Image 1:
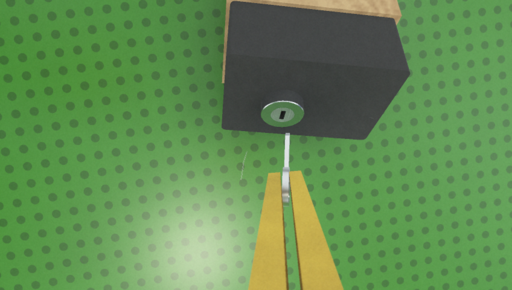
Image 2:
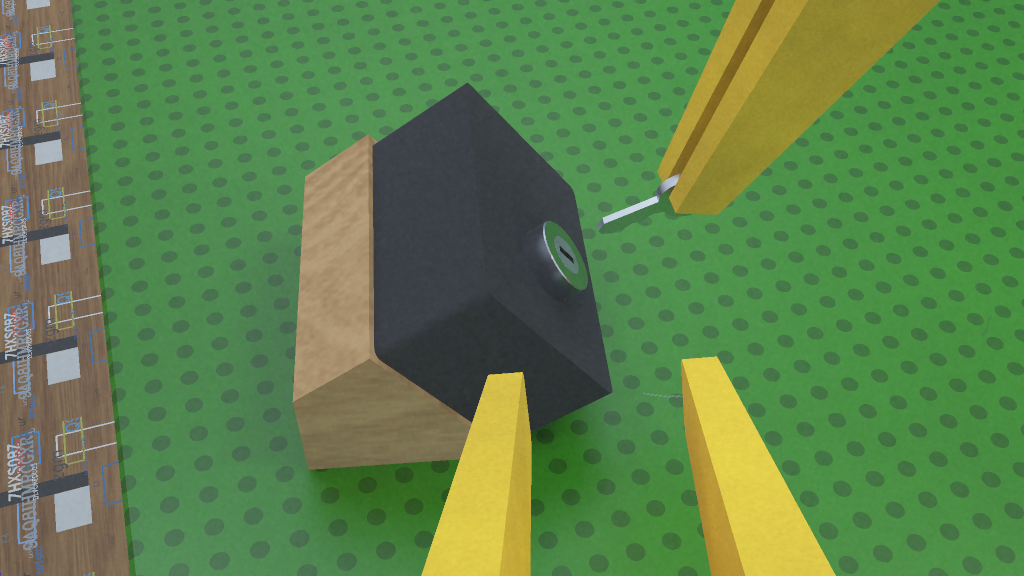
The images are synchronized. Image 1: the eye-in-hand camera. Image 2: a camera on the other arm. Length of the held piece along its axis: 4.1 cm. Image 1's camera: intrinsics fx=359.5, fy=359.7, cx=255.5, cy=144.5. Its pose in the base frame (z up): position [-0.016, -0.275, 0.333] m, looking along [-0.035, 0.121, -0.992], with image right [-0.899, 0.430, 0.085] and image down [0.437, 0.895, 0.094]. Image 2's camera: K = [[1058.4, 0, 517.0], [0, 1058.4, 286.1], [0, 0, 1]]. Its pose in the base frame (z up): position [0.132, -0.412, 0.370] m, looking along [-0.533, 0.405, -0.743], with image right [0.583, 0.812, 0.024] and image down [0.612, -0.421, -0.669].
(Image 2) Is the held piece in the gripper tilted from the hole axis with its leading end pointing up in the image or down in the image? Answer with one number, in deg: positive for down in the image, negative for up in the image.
-7.4

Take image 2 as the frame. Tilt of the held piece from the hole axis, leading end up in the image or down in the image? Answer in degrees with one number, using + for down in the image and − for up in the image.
-7.4
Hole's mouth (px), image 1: (282, 115)

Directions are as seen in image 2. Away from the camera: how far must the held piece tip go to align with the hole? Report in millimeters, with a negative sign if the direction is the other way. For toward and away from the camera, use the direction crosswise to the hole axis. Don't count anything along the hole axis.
-1.5

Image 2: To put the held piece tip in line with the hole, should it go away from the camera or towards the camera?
Towards
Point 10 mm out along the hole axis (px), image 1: (282, 129)
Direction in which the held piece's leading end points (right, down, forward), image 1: [0.06, -0.91, 0.40]
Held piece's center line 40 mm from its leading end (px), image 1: (285, 204)
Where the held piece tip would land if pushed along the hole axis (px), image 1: (286, 114)

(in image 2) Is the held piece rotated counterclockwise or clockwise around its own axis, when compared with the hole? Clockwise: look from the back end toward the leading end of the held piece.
Counterclockwise

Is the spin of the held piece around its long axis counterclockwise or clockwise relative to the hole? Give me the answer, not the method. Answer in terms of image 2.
Counterclockwise
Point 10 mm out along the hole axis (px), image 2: (592, 240)

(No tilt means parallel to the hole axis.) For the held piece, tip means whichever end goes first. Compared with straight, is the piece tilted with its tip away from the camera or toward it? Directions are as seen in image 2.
It's tilted with its tip toward the camera.
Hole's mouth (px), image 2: (566, 254)
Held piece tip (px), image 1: (287, 133)
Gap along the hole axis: 13.0 mm
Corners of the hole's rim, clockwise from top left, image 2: (559, 245), (572, 258), (574, 264), (560, 251)
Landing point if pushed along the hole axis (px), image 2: (564, 248)
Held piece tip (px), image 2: (599, 229)
